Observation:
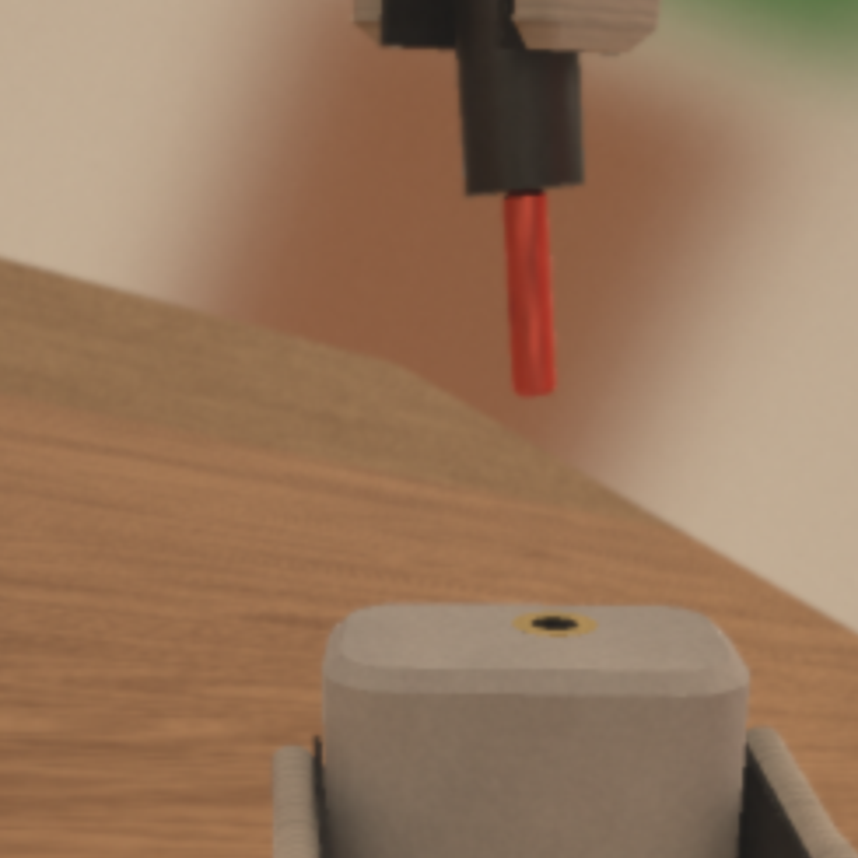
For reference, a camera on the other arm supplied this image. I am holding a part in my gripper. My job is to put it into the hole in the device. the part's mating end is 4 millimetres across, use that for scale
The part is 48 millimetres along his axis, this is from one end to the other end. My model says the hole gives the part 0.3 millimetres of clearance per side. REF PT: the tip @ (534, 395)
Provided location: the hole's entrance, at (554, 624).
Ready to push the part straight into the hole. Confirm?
Not yet. Tilt the part's tail end 4.6° right and 3.1° to the near side, pivoting on its tip. Move the part 0.25 cm right and 0.34 cm to the far side. Then push it straight in.
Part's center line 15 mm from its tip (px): (526, 225)
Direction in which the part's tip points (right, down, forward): [0.10, 0.97, 0.24]
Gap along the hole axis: 2.28 cm
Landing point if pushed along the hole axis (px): (527, 633)
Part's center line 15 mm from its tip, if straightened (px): (539, 224)
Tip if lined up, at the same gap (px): (562, 389)
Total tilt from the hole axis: 5.5°
